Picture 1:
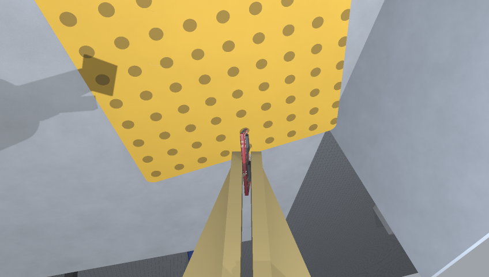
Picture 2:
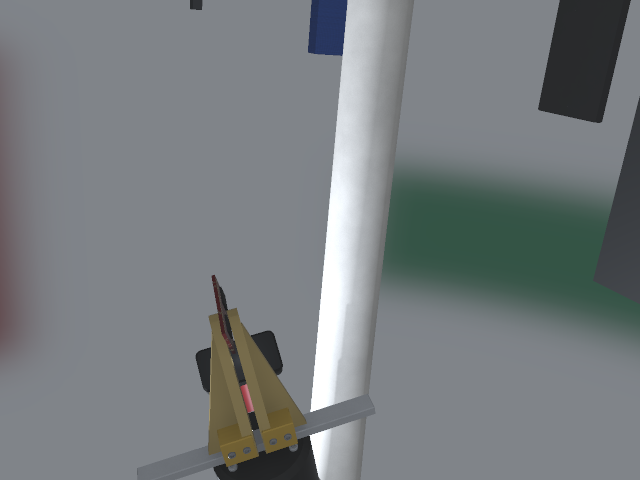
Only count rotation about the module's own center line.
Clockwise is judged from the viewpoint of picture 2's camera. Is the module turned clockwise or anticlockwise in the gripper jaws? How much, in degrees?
clockwise, 4°
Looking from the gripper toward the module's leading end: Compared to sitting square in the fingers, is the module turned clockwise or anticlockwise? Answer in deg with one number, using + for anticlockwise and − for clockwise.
4
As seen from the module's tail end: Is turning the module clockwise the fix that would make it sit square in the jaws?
yes
